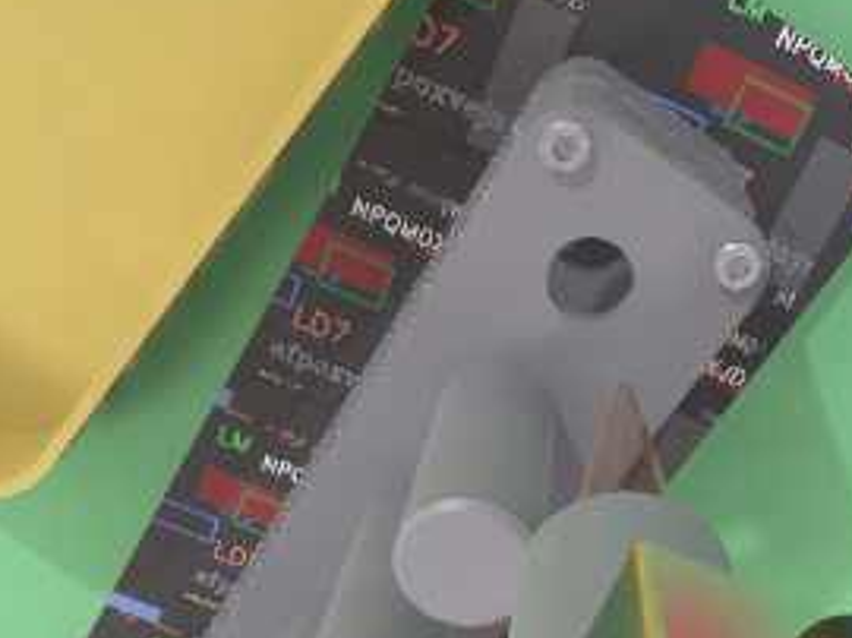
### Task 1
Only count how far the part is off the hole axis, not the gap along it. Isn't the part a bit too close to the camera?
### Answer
Yes
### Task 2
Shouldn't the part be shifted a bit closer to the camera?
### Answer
No
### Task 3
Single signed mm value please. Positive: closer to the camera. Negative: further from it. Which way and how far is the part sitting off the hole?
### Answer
1.3
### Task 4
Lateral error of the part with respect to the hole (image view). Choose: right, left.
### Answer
Right
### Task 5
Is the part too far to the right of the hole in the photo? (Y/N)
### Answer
Y
